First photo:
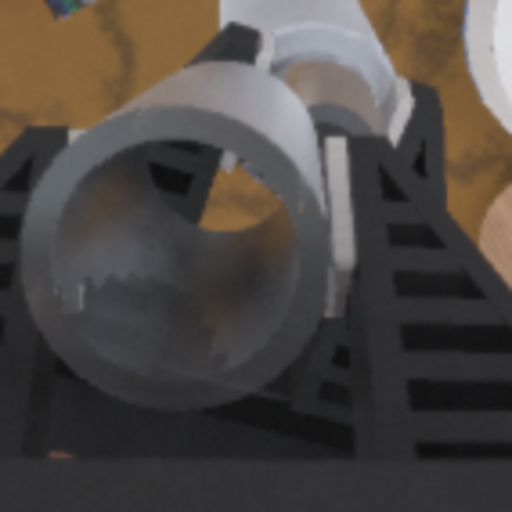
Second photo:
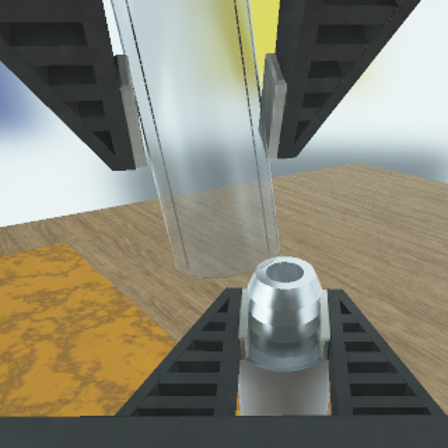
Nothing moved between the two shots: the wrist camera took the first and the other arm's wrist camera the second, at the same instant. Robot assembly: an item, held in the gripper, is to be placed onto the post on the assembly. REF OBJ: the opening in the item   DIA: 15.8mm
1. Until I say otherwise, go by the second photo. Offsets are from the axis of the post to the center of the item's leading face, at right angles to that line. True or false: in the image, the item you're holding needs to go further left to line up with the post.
False
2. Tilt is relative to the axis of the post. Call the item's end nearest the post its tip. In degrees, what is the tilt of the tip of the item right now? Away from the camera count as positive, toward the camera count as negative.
-9°
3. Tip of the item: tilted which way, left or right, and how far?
6° to the right
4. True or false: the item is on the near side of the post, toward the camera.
True
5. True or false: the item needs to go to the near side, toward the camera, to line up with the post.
False
